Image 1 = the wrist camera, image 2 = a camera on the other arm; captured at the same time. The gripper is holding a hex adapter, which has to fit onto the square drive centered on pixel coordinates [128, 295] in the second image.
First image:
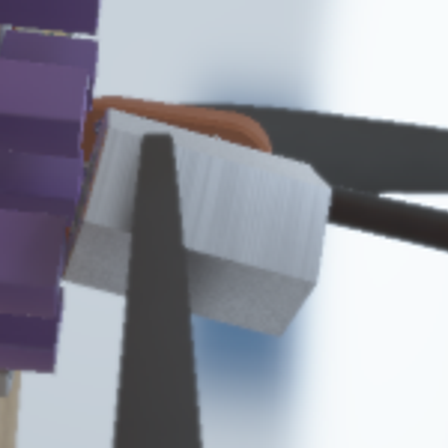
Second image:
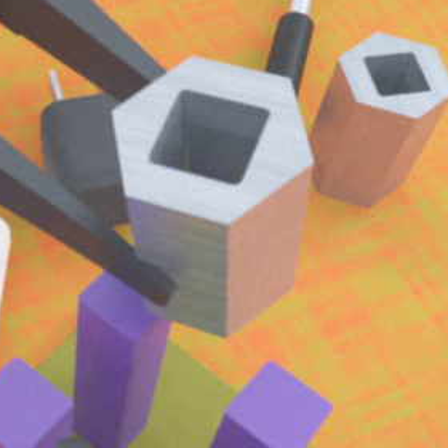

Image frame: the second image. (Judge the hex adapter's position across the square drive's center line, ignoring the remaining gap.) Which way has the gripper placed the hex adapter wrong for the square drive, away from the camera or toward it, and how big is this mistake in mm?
Away from the camera, 7.9 mm.
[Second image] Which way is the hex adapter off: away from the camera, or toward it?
away
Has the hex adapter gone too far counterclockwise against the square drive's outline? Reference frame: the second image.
Yes
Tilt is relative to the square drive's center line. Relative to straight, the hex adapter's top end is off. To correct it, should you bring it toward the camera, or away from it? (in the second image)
away
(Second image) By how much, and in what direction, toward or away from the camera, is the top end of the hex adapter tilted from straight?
5° toward the camera
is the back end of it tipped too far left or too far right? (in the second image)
left
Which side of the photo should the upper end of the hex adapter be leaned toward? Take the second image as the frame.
The right.
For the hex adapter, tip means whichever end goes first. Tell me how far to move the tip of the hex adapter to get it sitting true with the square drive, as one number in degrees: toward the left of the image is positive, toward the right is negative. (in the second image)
9°
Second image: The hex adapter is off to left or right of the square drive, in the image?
Right
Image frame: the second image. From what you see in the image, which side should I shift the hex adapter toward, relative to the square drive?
The left
